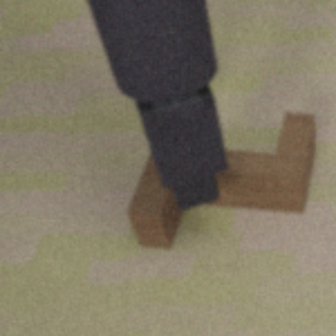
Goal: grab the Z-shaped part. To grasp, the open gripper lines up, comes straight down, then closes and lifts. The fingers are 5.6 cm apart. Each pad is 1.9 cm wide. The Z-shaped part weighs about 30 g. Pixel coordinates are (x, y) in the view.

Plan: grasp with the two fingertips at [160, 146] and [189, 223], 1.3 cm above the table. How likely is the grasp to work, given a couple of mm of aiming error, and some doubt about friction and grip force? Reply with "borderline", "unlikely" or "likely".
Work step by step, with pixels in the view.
Way in: clear.
The fingers overlap it by 1.2 cm from their tips.
Width at the pads: 3.9 cm
Once gripped, the pads press on it about 20° from head-on.
Weight: about 30 g
Center of mass: [229, 179], 2.9 cm horizontally from the middle of where it's gripped
The pads can hold that.
Answer: likely
